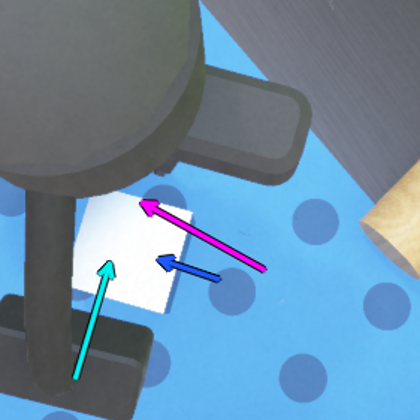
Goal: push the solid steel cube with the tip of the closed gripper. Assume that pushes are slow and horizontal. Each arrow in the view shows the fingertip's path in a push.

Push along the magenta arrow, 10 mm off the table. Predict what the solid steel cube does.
It slides, and turns counterclockwise by about 50° (seen from above).
